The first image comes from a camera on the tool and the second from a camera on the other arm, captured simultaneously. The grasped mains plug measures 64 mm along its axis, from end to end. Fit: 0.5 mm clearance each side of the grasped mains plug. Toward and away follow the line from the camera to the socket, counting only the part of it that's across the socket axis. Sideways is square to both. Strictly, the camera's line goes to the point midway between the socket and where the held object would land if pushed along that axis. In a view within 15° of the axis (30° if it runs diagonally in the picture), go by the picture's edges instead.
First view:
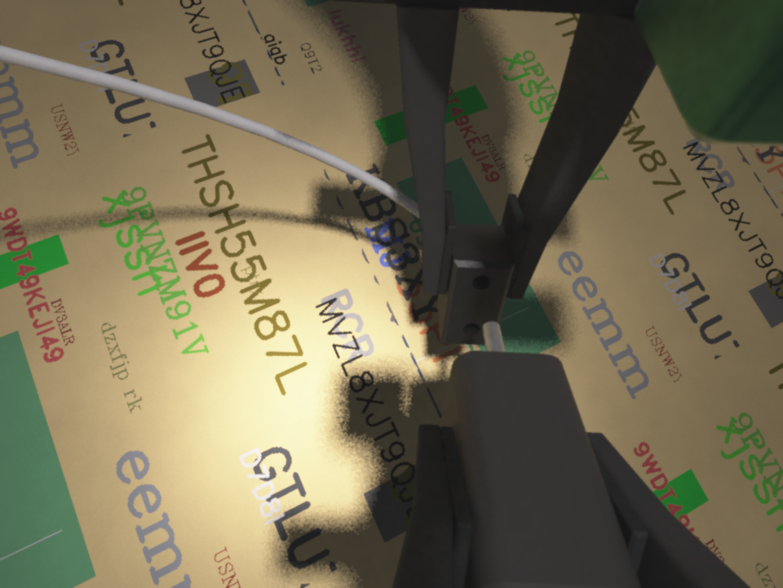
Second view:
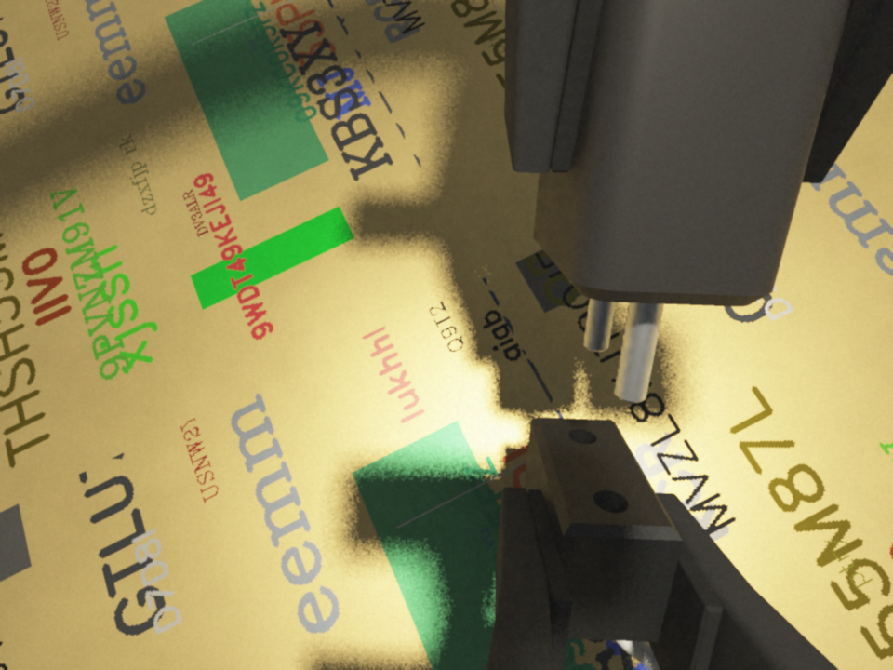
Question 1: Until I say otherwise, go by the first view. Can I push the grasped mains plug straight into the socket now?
Yes. It's lined up and straight, so push it straight in.
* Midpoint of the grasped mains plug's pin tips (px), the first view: [484, 351]
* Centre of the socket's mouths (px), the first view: [476, 307]
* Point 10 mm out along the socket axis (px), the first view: [480, 330]
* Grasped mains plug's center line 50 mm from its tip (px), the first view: [519, 548]
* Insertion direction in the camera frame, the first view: [0.03, -0.64, 0.77]
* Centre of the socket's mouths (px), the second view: [595, 465]
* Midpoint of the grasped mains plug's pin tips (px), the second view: [610, 370]
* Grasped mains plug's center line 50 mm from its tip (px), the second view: [668, 13]
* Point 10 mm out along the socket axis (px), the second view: [603, 415]
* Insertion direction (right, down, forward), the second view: [-0.03, 0.94, 0.35]
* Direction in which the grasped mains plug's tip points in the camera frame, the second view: [-0.03, 0.94, 0.35]
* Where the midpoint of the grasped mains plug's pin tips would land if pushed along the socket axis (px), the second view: [595, 465]
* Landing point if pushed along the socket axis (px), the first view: [476, 307]
